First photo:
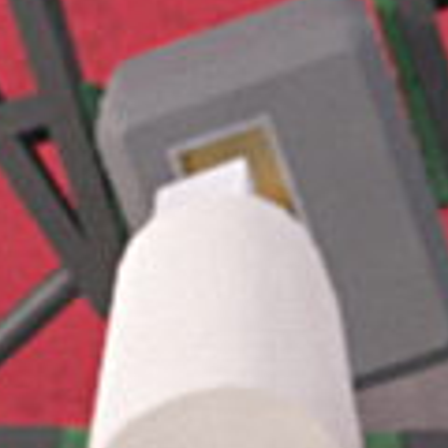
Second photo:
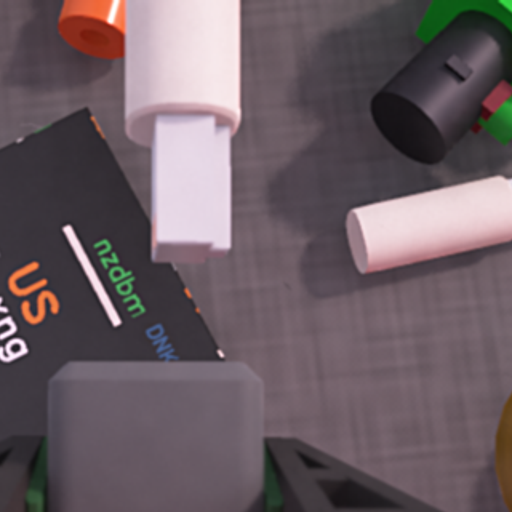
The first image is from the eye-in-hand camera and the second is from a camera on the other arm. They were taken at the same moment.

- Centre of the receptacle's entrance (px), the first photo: [246, 209]
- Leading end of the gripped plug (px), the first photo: [229, 245]
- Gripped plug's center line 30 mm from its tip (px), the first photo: [230, 382]
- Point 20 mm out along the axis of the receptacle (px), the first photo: [248, 282]
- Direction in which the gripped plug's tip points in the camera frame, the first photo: [0.02, -0.30, 0.95]
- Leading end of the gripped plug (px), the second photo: [181, 253]
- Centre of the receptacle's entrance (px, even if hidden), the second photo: [173, 368]
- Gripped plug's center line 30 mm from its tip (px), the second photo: [181, 10]
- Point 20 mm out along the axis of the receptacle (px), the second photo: [173, 204]
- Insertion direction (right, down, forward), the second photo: [0.00, 1.00, -0.06]
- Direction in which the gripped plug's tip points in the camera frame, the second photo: [0.00, 1.00, -0.06]
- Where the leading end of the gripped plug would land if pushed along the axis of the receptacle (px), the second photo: [182, 367]
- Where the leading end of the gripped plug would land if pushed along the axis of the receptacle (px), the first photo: [229, 198]
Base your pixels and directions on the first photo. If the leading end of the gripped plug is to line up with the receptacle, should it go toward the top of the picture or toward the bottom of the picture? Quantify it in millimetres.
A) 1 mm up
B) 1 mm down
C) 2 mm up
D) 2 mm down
B
